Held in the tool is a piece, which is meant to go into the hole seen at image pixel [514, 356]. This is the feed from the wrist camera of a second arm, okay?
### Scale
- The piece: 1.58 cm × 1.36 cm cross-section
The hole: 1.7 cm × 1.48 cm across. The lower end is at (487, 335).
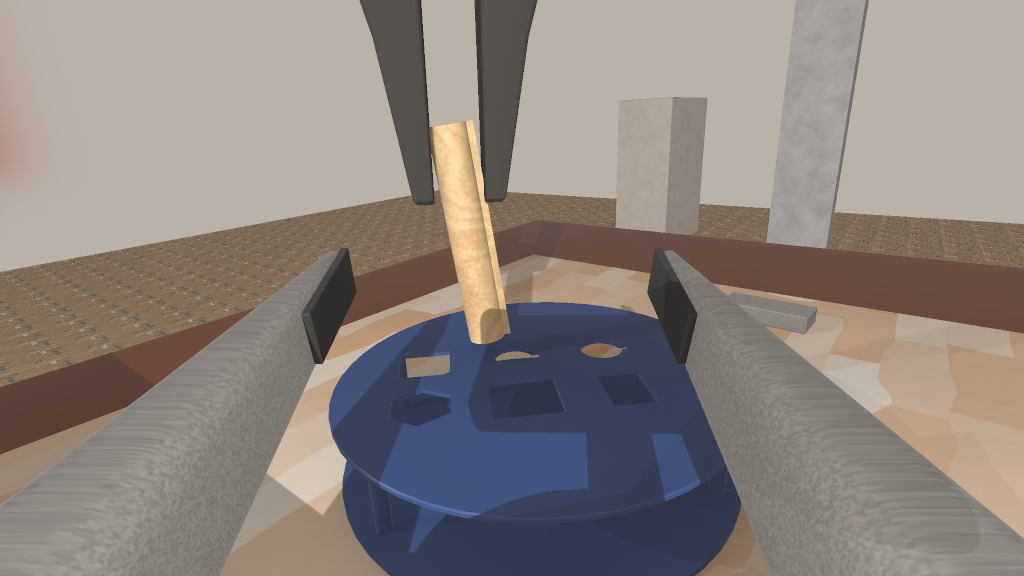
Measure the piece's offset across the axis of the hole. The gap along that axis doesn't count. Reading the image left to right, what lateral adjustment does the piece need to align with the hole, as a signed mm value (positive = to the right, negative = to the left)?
+9.9 mm

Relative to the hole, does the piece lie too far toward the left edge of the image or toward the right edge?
It lies too far toward the left edge.

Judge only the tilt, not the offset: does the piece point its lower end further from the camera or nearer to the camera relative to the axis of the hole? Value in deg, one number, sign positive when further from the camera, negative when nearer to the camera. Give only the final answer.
1

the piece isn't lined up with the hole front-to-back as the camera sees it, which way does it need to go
forward, toward the camera

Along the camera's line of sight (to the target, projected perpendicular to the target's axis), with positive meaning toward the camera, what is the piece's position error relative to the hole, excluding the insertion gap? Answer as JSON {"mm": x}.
{"mm": -5.7}

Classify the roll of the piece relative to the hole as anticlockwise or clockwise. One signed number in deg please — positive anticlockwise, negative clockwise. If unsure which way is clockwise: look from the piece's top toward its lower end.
2

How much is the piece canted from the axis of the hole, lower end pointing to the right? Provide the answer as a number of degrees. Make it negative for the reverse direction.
7

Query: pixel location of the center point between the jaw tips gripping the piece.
(459, 200)

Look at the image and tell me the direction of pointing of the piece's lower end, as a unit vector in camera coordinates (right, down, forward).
[0.16, 0.93, 0.33]

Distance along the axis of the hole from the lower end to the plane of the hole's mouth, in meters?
0.0066 m

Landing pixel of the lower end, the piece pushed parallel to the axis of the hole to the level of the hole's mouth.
(488, 351)

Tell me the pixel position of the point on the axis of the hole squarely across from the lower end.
(513, 340)
